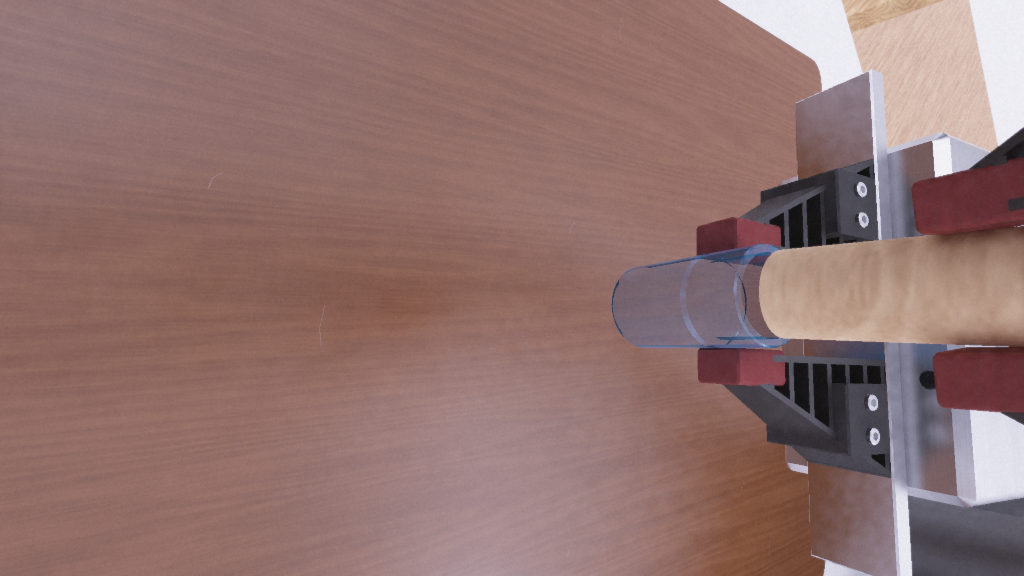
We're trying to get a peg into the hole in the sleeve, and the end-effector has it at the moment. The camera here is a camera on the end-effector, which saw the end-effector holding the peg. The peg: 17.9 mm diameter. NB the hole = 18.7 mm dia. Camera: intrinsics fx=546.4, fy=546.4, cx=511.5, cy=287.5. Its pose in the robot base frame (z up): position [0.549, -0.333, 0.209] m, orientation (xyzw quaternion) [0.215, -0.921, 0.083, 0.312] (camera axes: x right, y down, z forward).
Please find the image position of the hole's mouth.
(770,295)
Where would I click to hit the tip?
(783,293)
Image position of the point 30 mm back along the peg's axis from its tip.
(970,288)
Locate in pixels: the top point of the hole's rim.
(765,252)
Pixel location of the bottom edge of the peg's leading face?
(786,337)
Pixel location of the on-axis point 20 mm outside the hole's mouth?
(869,286)
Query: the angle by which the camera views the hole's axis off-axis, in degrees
54.6°
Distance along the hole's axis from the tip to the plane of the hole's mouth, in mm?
5.2 mm
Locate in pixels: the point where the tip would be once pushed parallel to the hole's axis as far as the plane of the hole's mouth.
(761,296)
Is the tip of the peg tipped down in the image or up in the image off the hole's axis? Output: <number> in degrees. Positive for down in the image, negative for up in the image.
-3.4
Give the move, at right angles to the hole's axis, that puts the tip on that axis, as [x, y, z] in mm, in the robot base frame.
[-2.8, -1.5, 0.5]
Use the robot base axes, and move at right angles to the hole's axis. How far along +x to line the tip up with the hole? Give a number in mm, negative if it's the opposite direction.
-2.8
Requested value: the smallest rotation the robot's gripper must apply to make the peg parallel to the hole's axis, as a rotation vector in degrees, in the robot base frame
[0, 7, 0]
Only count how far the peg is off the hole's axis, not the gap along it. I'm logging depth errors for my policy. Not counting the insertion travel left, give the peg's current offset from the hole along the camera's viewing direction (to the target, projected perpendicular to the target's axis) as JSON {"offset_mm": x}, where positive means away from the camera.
{"offset_mm": -3.2}
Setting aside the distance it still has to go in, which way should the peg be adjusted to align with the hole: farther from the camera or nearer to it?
Farther
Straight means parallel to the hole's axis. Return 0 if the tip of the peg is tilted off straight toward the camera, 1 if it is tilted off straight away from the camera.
0
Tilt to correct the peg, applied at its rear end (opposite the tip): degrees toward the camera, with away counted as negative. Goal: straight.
5.6°
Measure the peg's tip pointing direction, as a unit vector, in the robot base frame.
[-0.05, 0.00, -1.00]
